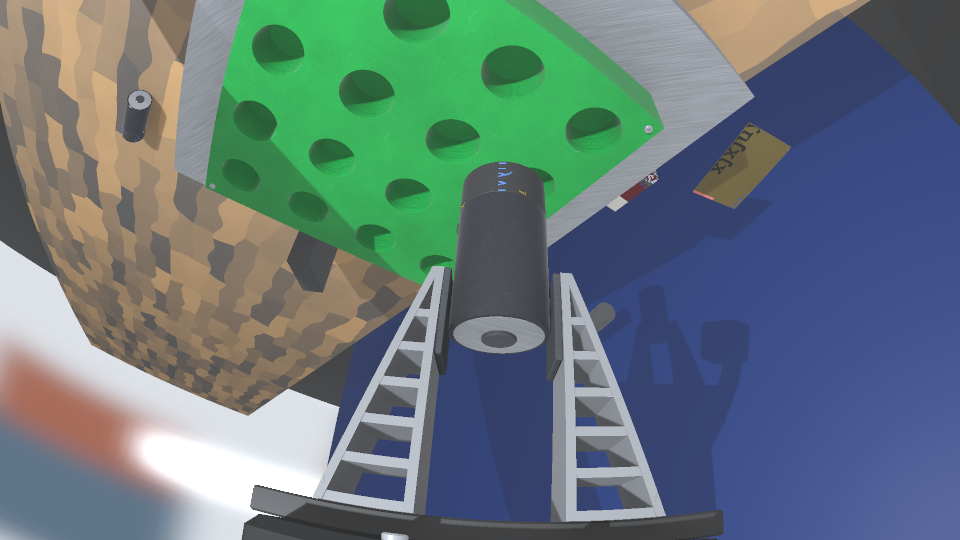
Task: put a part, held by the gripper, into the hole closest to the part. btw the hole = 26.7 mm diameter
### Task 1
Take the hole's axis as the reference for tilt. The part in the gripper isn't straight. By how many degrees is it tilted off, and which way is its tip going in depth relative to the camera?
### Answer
4°, tip toward the camera

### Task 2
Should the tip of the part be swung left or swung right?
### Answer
It should be swung right.

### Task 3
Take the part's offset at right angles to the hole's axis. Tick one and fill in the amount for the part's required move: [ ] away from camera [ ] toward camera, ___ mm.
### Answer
Toward camera, 8.1 mm

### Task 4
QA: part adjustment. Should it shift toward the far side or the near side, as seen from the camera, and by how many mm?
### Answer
Near side, 8.1 mm
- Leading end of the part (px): (503, 190)
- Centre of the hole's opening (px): (512, 73)
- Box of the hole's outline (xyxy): [480, 45, 545, 100]
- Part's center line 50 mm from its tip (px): (499, 337)
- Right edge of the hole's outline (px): (545, 76)
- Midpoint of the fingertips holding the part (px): (501, 285)
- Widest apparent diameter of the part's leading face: 81 px
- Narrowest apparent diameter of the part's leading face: 55 px
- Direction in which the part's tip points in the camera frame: [0.05, -0.85, 0.53]
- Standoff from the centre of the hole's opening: 62.8 mm
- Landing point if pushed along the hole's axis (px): (510, 89)
